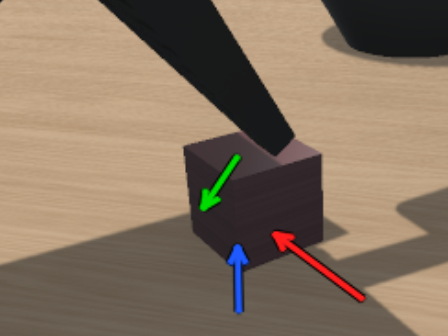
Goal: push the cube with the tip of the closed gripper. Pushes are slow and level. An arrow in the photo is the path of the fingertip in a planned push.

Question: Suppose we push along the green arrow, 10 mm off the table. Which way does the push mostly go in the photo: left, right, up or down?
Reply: down

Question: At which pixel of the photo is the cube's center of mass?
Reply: (254, 194)

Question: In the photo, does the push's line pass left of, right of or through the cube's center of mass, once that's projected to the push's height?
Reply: Left of it

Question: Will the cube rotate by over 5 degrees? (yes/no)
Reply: yes
